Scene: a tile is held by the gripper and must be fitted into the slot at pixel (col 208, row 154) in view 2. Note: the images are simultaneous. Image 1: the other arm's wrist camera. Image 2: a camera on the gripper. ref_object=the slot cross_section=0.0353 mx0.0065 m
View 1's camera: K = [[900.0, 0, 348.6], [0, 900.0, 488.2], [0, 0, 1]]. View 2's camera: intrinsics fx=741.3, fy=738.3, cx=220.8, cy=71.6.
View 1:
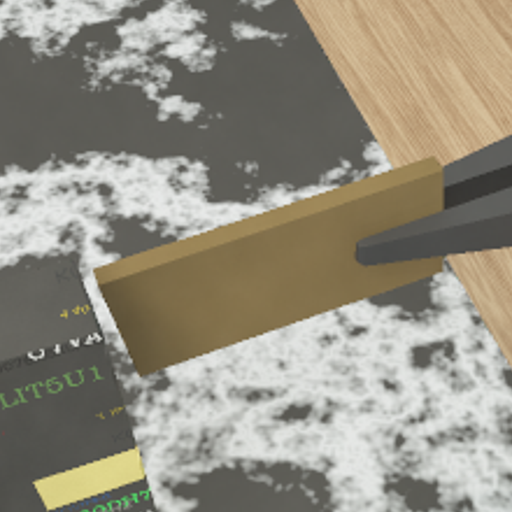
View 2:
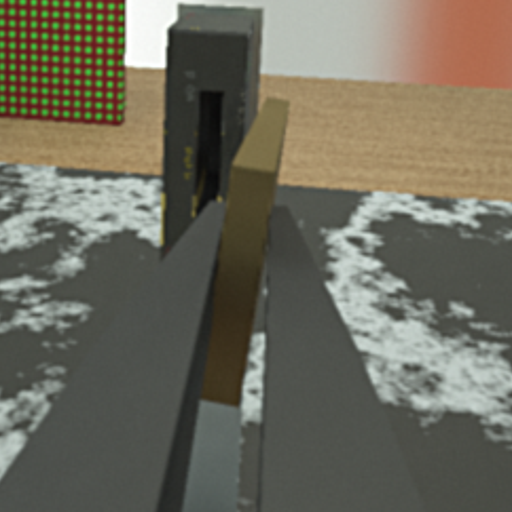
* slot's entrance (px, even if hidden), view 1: [114, 381]
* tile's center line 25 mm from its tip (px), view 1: [209, 294]
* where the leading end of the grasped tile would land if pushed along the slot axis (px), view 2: [269, 157]
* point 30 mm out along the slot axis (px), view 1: [229, 345]
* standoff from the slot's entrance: 5.5 mm
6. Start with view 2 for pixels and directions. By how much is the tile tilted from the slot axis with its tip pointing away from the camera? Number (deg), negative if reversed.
6
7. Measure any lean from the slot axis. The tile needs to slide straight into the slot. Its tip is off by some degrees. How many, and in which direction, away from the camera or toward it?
6 degrees, away from the camera.
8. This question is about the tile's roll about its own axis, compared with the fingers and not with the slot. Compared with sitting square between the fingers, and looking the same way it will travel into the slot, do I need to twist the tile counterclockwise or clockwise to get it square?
counterclockwise
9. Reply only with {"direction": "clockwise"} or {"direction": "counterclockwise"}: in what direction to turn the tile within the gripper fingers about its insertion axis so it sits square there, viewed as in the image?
{"direction": "counterclockwise"}
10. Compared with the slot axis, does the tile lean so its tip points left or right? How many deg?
3° right
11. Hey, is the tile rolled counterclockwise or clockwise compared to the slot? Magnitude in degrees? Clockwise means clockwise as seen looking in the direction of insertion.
5° clockwise
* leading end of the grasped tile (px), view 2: [268, 164]
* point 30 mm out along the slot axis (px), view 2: [196, 192]
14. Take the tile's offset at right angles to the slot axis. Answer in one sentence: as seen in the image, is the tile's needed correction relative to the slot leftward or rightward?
Its needed correction is leftward.
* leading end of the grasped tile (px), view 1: [117, 326]
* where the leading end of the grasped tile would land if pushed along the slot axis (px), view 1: [96, 332]
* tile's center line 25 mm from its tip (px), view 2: [263, 185]
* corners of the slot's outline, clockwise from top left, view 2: [199, 90], [223, 92], [218, 217], [194, 215]
